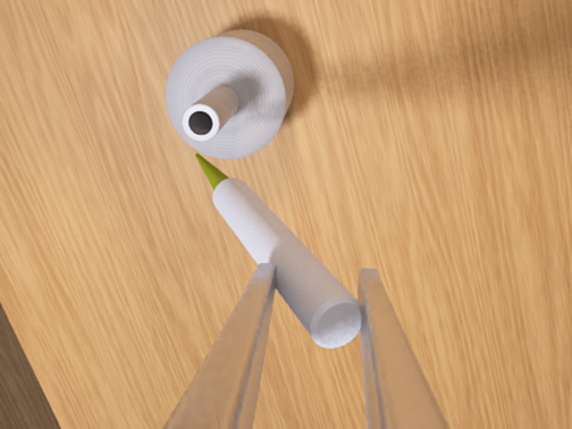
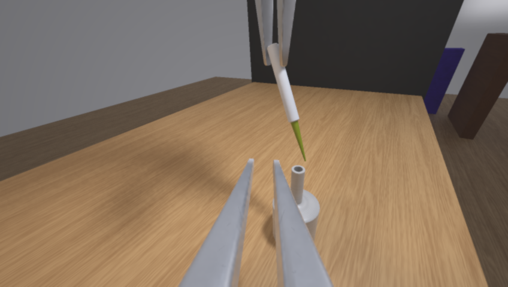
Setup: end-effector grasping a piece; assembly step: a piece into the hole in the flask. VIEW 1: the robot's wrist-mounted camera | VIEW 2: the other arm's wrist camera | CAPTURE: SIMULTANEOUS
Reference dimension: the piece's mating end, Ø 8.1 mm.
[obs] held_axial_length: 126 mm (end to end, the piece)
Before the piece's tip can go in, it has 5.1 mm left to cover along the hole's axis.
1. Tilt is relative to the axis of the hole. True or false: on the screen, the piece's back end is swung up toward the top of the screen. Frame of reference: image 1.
False
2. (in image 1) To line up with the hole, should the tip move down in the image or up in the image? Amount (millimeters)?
up, 11.3 mm
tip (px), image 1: (197, 155)
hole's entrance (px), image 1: (200, 123)
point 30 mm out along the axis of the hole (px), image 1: (181, 141)
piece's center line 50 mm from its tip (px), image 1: (234, 199)
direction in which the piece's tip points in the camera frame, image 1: [-0.35, -0.35, 0.87]
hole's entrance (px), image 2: (298, 169)
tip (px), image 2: (305, 161)
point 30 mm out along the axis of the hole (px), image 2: (300, 145)
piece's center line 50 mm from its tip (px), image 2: (293, 117)
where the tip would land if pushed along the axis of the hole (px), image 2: (305, 164)
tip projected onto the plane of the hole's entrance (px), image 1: (200, 152)
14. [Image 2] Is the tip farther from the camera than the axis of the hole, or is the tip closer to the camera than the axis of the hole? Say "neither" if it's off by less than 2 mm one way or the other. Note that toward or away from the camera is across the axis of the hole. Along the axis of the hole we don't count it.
farther
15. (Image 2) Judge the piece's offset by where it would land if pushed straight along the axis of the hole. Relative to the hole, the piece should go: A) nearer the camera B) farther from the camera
A
